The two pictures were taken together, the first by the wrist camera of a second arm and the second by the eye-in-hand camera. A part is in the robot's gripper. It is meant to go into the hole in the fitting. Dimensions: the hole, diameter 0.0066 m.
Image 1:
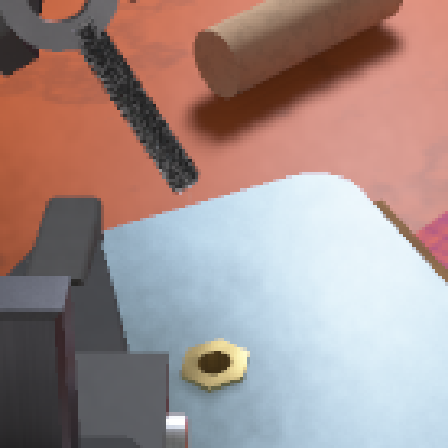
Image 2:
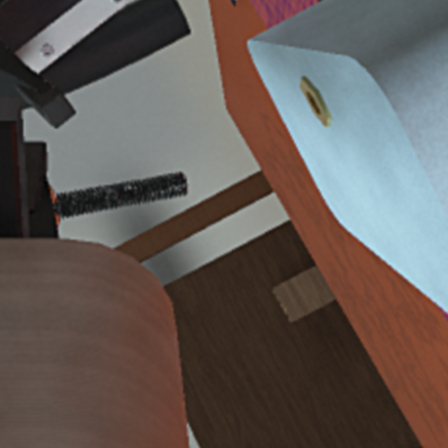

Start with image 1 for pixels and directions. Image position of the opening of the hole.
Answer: (214, 362)

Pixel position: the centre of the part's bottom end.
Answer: (186, 183)

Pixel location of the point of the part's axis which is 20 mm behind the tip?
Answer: (124, 88)

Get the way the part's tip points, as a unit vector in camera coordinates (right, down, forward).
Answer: [0.52, 0.75, 0.42]

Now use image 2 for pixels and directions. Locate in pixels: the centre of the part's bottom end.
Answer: (183, 183)

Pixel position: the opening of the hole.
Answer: (313, 103)

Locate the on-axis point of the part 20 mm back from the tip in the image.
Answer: (101, 198)

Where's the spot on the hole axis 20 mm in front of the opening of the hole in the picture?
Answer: (239, 142)

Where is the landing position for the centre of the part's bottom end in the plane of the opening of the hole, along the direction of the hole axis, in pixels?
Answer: (323, 109)

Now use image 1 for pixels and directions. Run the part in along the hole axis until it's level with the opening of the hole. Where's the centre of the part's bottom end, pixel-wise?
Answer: (206, 340)

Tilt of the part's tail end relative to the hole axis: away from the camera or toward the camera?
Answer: away

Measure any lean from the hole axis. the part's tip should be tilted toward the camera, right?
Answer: no

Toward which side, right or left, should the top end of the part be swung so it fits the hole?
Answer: right

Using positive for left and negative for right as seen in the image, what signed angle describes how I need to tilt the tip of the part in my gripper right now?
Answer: 25°

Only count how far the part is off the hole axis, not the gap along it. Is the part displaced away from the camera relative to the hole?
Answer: Yes

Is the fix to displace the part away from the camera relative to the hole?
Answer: No

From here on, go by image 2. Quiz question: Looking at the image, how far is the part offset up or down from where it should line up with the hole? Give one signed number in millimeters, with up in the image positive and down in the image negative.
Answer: -2 mm

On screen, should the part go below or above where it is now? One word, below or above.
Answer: above

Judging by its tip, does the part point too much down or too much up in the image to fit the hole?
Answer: down
